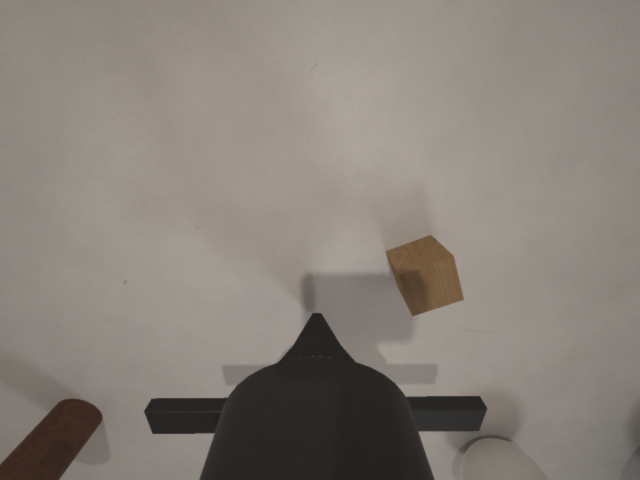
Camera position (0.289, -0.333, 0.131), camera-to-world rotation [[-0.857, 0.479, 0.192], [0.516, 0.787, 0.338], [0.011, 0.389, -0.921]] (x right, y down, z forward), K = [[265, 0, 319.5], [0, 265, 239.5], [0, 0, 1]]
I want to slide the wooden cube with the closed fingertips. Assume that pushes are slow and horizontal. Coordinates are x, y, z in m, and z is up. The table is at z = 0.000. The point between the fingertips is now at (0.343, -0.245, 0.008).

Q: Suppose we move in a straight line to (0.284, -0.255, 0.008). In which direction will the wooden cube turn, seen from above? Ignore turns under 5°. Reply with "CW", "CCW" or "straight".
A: CW
